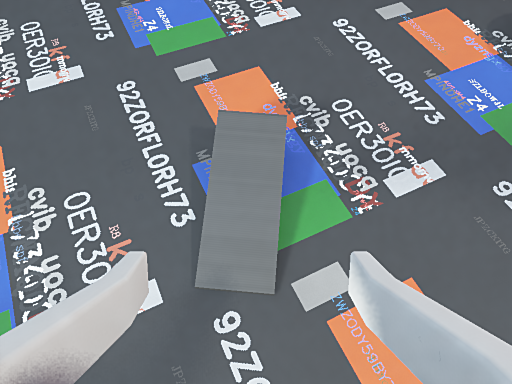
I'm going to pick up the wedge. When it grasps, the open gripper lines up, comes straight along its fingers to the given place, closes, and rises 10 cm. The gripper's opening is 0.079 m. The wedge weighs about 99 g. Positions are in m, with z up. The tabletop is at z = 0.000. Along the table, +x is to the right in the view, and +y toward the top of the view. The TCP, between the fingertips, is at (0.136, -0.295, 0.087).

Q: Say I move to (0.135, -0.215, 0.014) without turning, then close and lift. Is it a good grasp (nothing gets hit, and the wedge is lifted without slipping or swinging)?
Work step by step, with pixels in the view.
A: Open fingertips: (188, 196) and (307, 197)
Their height above the table: 0.014 m
Way in: clear.
The fingers overlap it by 0.012 m from their tips.
Width at the pads: 0.049 m
Once gripped, the pads press on it head-on.
Weight: about 99 g
Center of mass: (246, 180)
The pads can hold that.
Answer: Yes

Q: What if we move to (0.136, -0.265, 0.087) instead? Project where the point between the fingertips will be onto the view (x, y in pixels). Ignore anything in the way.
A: (249, 208)

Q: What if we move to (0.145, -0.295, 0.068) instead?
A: (269, 289)

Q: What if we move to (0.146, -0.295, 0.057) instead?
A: (270, 296)

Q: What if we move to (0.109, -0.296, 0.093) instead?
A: (175, 271)

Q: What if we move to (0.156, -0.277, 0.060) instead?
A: (290, 258)

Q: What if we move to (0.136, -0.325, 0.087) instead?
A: (248, 357)

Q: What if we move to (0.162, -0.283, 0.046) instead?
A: (300, 279)
